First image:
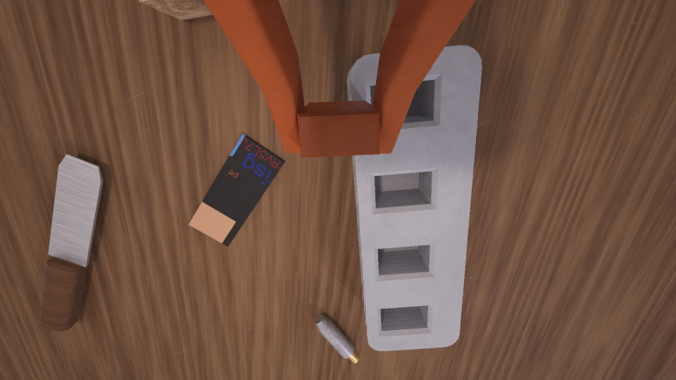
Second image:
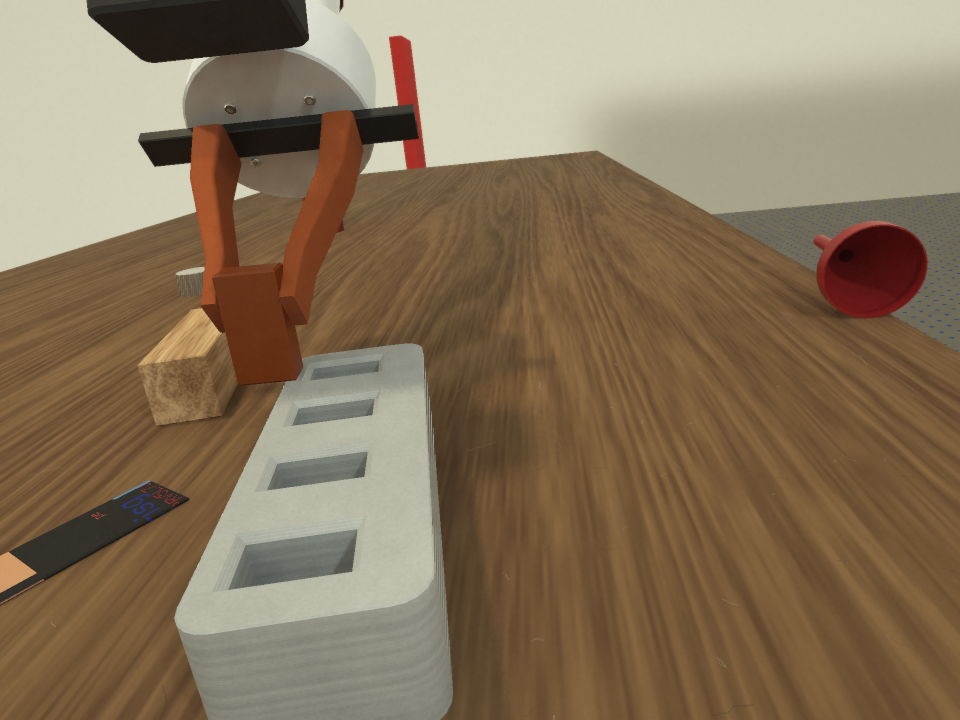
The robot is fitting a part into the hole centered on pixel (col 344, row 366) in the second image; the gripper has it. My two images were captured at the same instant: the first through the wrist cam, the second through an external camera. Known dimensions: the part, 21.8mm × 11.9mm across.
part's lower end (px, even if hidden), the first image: (337, 116)
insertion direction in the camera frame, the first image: [0.00, -0.35, 0.94]
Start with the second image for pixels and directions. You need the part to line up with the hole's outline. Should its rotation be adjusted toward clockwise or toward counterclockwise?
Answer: It should be adjusted toward counterclockwise.
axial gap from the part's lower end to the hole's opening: 0.4 mm
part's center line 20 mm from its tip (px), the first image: (338, 123)
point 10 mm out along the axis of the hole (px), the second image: (339, 342)
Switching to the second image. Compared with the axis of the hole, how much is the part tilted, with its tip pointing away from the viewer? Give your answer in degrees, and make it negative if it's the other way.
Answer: 1.1
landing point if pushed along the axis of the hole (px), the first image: (337, 116)
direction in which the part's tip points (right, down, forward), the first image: [-0.01, -0.37, 0.93]
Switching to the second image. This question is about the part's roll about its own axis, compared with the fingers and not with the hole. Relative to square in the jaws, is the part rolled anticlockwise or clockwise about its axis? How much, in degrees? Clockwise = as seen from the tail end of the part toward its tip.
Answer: anticlockwise, 2.2°
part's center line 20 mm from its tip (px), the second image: (260, 327)
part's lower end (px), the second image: (272, 377)
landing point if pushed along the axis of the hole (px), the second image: (272, 378)
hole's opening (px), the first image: (403, 103)
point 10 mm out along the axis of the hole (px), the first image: (409, 105)
